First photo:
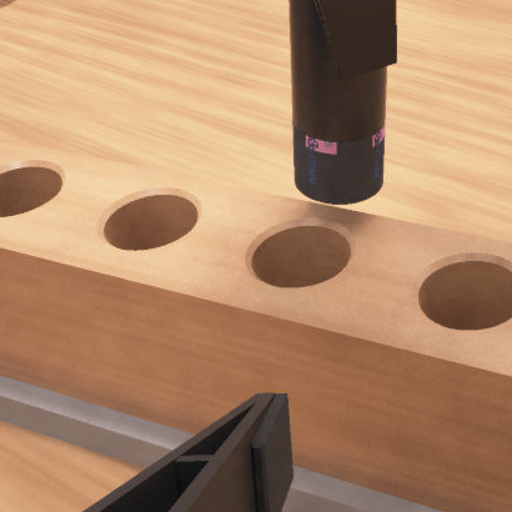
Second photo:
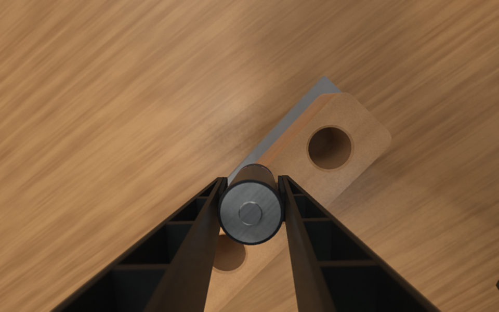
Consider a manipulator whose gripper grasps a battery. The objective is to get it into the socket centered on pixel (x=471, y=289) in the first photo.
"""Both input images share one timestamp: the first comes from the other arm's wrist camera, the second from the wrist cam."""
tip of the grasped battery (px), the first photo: (338,181)
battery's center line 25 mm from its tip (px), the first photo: (339,84)
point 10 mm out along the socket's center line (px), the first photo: (469,253)
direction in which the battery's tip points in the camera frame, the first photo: [-0.05, 0.76, 0.65]
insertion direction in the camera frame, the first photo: [0.08, 0.74, 0.67]
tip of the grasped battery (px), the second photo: (254,183)
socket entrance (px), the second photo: (330,148)
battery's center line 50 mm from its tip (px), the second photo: (252,200)
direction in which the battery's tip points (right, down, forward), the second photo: [0.04, -0.05, 1.00]
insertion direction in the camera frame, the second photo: [0.04, -0.18, 0.98]
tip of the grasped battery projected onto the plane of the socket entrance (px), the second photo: (255,179)
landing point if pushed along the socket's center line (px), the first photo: (343,209)
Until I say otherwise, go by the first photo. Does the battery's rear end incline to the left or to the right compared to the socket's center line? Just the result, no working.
right
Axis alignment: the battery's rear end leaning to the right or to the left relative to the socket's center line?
right
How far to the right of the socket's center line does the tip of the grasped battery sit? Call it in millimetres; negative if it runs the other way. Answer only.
-27.1
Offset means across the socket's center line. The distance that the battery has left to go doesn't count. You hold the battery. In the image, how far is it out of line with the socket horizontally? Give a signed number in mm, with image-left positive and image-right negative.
+27.1 mm
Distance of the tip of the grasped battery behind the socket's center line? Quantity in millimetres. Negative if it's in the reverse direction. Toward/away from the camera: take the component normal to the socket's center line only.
34.6
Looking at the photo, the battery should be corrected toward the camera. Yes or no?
Yes
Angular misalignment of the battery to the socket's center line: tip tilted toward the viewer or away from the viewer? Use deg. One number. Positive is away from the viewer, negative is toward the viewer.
-1.6
